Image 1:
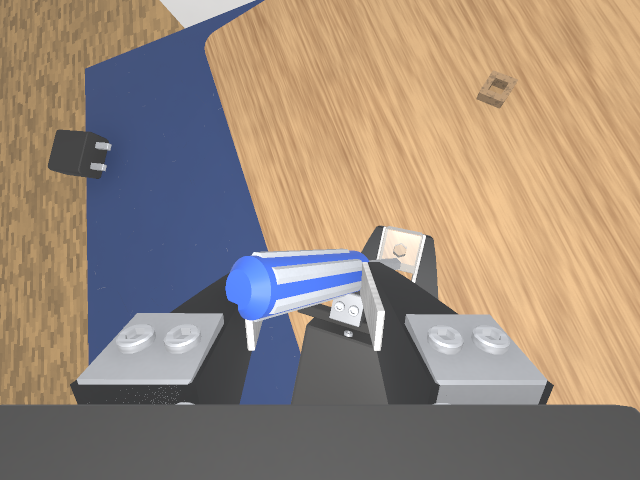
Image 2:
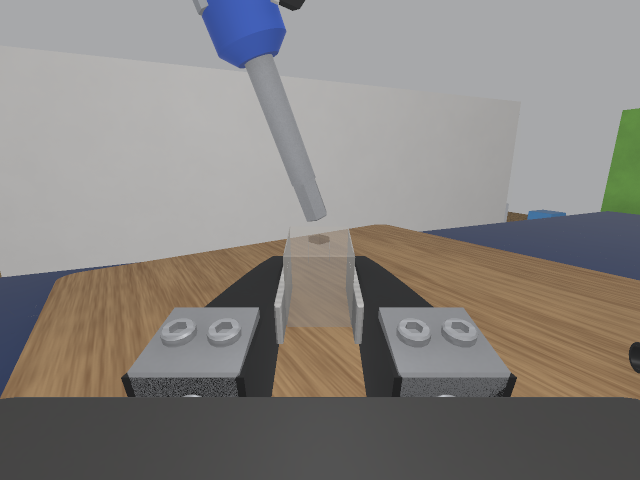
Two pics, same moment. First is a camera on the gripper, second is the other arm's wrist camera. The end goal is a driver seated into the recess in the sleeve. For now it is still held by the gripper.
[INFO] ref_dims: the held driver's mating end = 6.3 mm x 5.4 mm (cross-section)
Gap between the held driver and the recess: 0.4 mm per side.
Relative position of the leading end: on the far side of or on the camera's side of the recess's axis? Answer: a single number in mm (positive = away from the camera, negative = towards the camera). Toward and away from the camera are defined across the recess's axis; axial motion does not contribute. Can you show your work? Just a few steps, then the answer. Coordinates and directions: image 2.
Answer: Leading end at (317, 217), recess at (319, 239)
Gap along the axis ≈ 9.0 mm
Pushed straight in, it lands at (317, 247)
Its miss has a component of 8.5 px towards the camera
Scale that way ≈ 1.57 px/mm
Offset = 8.5 / 1.57 = 5.4 mm
Answer: -5.4
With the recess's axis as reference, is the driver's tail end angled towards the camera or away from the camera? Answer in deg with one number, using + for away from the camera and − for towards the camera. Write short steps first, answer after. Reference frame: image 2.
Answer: If it were straight, the driver would be seen about 69° from end-on
It's seen about 71° from end-on
Its tail end leans 71 - 69 = 2° away from the camera, so its leading end points towards the camera
Answer: 2
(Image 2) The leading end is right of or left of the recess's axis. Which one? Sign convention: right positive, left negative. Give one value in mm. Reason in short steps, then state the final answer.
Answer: Leading end at (317, 217), recess at (319, 239)
Gap along the axis ≈ 9.0 mm
Pushed straight in, it lands at (317, 247)
Its miss has a component of 1.8 px left
Scale that way ≈ 3.54 px/mm
Offset = 1.8 / 3.54 = 0.5 mm
Answer: -0.5
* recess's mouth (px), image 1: (399, 251)
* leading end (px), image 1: (395, 264)
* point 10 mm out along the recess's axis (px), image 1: (398, 253)
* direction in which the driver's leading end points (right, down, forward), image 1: [0.59, 0.02, 0.81]
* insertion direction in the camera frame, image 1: [0.30, -0.07, 0.95]
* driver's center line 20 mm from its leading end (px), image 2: (289, 141)
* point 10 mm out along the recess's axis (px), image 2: (319, 206)
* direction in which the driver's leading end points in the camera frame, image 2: [0.33, 0.87, 0.37]
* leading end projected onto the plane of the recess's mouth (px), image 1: (396, 261)
